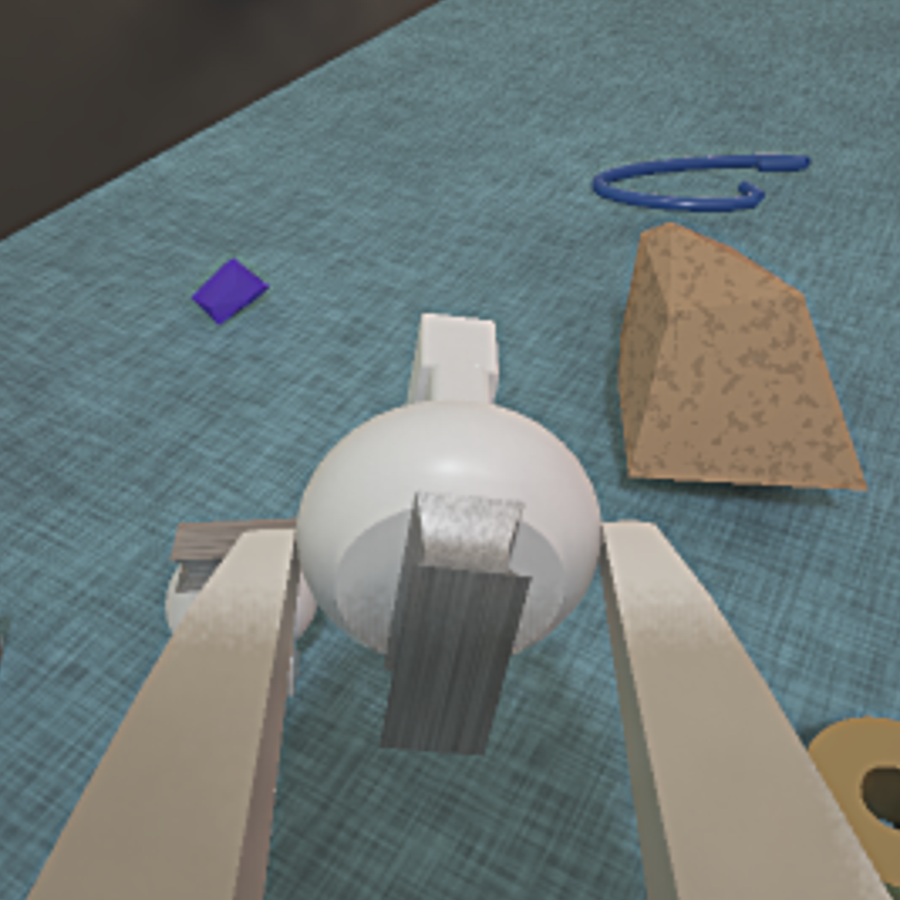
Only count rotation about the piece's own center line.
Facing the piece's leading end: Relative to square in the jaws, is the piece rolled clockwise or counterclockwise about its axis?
Counterclockwise
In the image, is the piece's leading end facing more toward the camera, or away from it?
Away
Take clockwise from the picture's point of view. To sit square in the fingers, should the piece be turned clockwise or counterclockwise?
Counterclockwise
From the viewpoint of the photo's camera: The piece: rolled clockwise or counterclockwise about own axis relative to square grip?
Clockwise
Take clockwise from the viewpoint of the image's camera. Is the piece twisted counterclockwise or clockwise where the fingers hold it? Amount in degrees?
Clockwise, 9°
